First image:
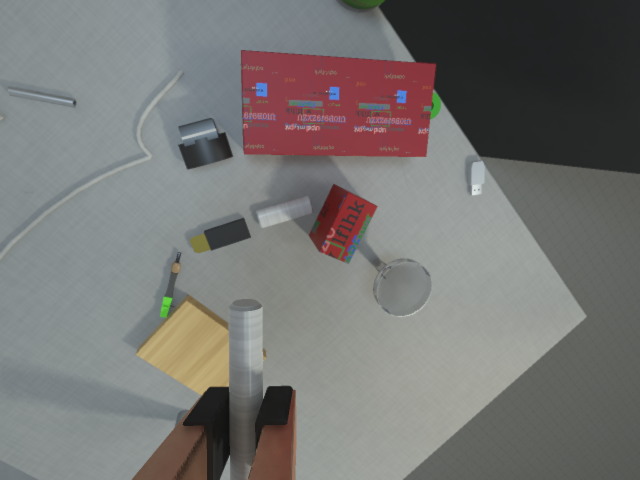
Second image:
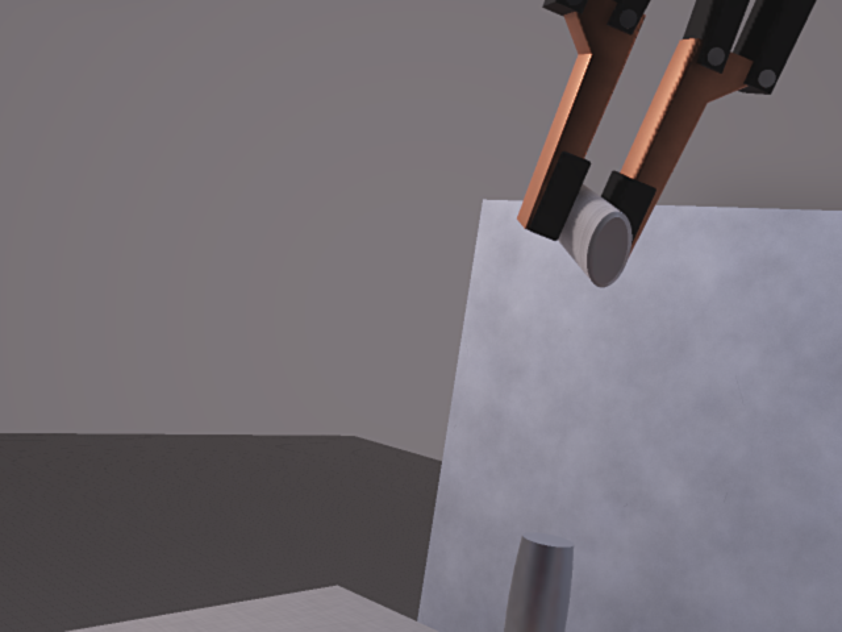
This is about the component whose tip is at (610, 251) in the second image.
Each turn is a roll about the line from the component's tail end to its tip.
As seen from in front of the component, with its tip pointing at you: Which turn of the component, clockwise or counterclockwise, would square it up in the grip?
clockwise
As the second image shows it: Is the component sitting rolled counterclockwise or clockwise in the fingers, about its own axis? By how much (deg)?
counterclockwise, 12°
